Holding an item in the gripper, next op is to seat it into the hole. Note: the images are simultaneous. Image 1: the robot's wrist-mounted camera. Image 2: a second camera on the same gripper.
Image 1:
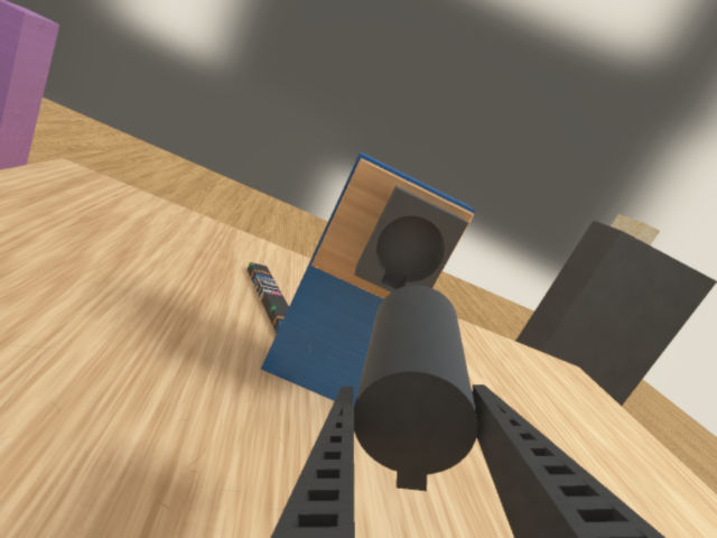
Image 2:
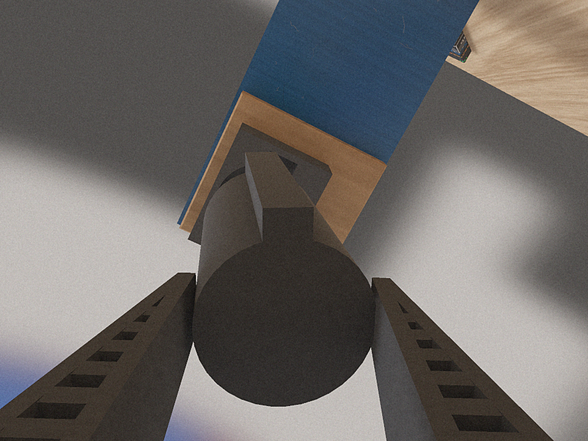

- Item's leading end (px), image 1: (416, 323)
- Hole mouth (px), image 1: (410, 249)
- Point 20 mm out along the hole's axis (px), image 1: (413, 257)
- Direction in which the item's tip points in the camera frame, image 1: [0.14, -0.32, 0.94]
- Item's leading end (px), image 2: (260, 226)
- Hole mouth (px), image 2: (258, 207)
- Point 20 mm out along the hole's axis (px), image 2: (257, 220)
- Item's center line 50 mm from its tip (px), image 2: (276, 285)
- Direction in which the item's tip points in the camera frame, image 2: [-0.14, -0.28, 0.95]
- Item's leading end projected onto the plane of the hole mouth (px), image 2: (265, 173)
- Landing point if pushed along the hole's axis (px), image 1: (404, 275)
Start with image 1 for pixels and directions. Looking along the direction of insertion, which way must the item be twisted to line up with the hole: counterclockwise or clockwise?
clockwise
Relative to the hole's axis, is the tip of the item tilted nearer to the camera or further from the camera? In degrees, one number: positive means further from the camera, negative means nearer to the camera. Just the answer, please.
-1
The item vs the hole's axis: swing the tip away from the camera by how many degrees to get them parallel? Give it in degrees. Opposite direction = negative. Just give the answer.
+1
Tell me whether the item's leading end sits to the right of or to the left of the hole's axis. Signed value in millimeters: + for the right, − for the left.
-8.2
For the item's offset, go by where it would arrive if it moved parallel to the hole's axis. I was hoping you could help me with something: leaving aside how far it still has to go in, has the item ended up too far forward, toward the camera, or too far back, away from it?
back
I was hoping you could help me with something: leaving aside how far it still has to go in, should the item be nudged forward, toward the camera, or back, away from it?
forward
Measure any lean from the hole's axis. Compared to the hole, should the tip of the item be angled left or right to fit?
Left.
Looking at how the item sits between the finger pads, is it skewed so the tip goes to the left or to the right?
Right
